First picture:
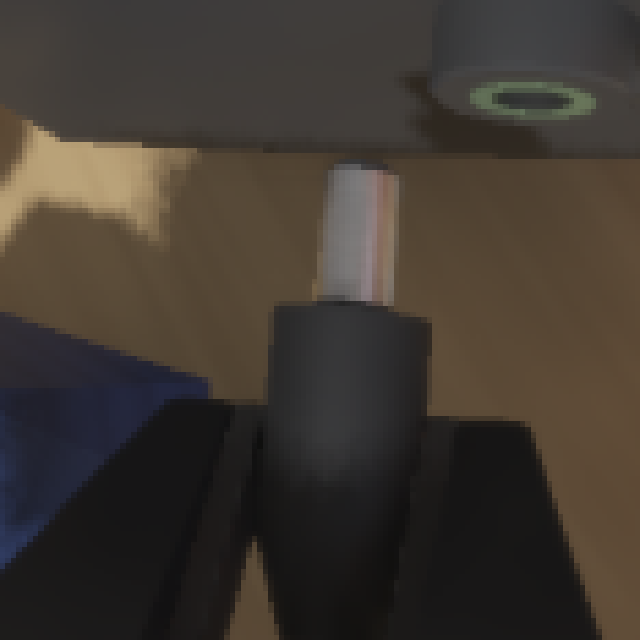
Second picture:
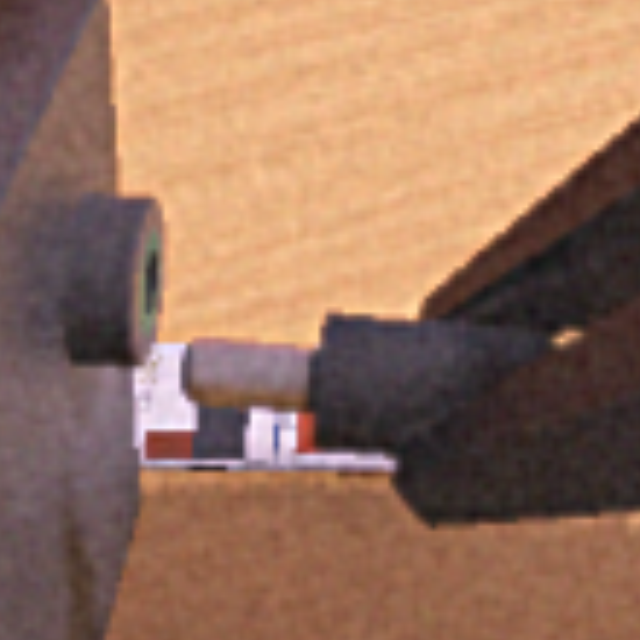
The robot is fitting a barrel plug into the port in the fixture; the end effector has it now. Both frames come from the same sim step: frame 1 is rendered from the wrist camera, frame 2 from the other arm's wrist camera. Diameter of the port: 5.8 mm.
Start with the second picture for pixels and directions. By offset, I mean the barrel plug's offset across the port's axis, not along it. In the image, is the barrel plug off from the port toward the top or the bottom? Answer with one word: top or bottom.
bottom
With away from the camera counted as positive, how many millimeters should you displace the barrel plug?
10 mm
